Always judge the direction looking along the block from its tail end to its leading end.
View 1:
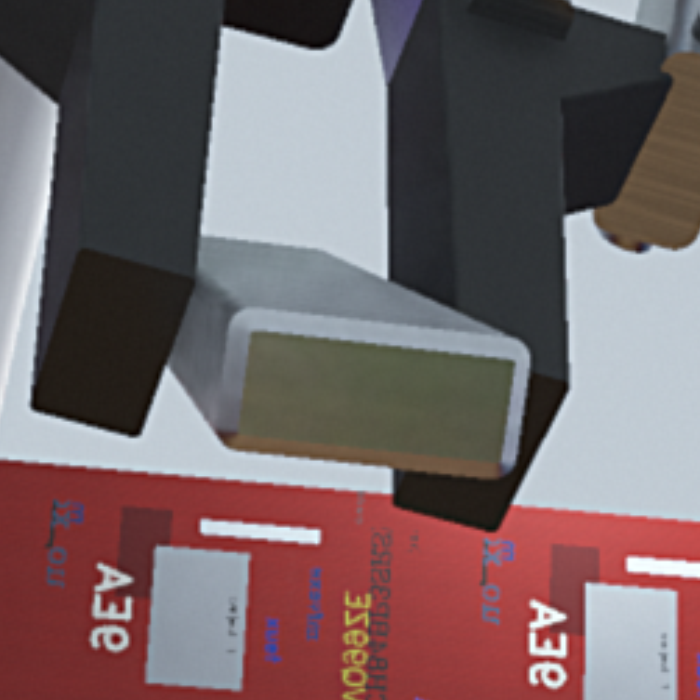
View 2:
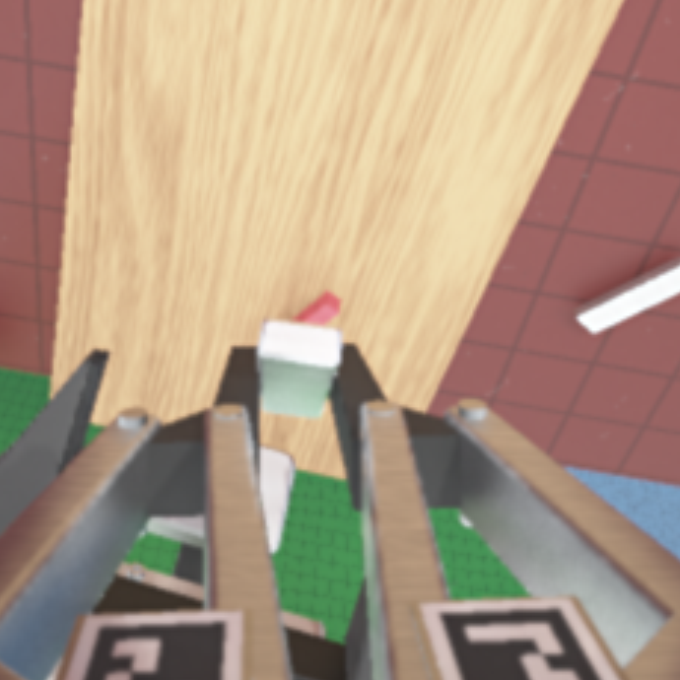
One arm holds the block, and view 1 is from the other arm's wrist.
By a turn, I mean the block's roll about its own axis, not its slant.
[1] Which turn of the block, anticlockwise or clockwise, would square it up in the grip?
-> anticlockwise
